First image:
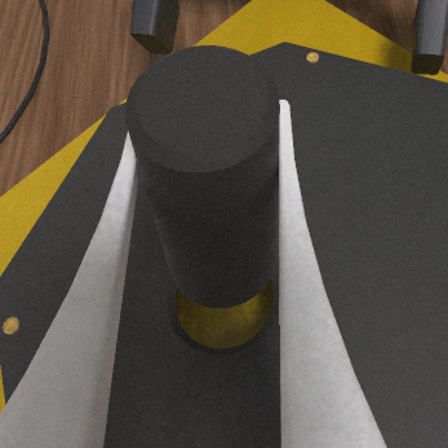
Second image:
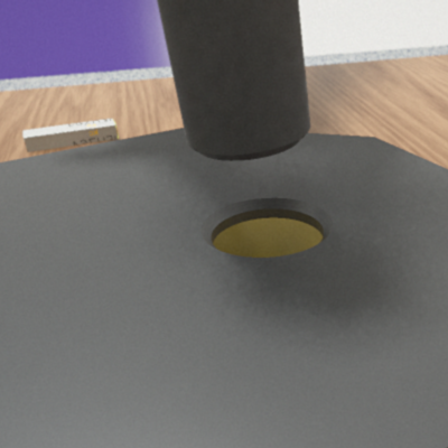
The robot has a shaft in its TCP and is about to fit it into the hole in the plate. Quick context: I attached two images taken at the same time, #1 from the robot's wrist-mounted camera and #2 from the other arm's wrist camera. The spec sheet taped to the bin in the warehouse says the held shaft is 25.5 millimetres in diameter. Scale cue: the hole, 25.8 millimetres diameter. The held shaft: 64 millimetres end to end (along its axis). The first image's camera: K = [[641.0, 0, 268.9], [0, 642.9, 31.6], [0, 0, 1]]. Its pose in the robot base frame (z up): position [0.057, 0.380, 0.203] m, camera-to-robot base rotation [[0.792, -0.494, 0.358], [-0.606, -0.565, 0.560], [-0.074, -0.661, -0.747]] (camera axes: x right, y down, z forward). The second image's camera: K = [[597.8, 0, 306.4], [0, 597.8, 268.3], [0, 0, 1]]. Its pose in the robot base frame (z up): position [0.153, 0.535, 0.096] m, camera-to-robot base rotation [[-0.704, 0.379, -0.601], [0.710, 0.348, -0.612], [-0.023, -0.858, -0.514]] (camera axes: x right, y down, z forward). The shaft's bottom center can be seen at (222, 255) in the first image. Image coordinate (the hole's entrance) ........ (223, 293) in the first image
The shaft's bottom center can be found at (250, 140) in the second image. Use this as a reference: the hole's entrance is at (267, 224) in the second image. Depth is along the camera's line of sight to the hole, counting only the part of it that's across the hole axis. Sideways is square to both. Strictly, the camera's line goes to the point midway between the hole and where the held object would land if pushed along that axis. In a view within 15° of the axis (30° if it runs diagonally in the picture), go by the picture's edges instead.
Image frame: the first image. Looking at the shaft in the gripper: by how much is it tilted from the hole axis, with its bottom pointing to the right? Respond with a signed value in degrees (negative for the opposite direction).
-4
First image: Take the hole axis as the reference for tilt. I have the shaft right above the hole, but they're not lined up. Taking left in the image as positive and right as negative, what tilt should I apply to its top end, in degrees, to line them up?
4°
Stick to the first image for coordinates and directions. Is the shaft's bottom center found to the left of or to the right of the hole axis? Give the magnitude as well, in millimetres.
2.8 mm right
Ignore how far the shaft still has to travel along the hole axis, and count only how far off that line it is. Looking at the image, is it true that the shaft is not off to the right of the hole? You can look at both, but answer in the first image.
No
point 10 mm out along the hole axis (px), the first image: (218, 278)
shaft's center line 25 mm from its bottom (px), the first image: (216, 206)
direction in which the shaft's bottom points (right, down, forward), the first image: [0.00, 0.67, 0.75]
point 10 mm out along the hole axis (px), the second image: (264, 183)
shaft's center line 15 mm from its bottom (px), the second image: (238, 66)
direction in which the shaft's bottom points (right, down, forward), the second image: [0.10, 0.85, 0.53]
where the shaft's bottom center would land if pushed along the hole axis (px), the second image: (256, 228)
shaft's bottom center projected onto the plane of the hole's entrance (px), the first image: (232, 287)
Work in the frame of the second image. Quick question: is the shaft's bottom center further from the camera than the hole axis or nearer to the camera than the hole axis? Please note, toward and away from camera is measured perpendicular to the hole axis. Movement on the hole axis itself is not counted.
nearer
